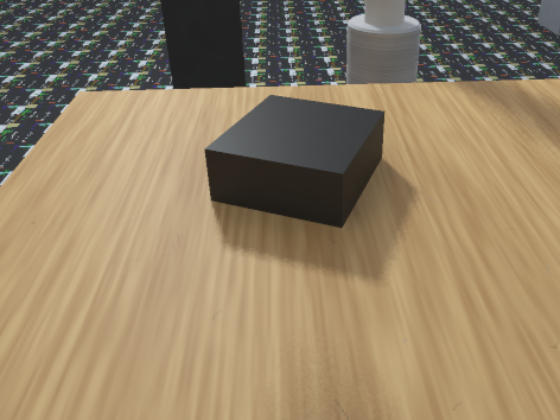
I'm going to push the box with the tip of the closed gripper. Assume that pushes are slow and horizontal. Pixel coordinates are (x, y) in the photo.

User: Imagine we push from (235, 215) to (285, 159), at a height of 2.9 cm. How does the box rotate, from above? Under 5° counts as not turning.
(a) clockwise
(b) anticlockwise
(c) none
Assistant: c
